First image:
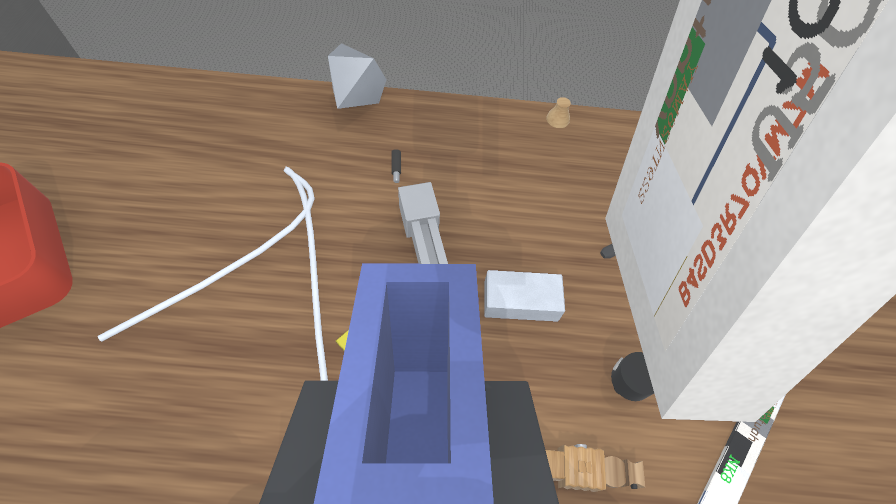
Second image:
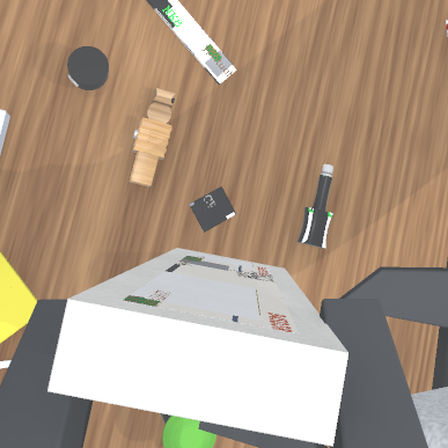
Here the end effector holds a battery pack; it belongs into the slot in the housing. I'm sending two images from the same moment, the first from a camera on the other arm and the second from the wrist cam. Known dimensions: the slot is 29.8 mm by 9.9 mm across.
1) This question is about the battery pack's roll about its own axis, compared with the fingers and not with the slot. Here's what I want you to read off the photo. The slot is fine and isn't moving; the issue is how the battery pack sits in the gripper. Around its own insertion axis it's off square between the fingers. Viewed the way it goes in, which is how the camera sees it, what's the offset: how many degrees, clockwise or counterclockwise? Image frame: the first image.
10.7 degrees clockwise
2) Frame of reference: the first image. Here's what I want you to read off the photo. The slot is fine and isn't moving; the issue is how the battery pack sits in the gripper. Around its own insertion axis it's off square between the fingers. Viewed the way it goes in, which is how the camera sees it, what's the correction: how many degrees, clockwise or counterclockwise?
10.7 degrees counterclockwise
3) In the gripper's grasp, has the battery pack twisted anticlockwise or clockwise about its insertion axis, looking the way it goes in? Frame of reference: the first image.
Clockwise
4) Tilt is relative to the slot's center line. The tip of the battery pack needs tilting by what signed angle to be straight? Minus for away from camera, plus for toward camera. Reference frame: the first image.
+7.3°
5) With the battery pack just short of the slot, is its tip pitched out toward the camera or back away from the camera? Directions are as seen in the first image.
Back away from the camera
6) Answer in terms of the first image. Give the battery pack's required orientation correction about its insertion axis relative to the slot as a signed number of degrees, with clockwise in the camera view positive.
-1.8°
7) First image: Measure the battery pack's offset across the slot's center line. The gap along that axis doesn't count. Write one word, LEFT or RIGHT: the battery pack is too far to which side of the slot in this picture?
RIGHT
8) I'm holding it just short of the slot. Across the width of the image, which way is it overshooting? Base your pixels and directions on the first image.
To the right.
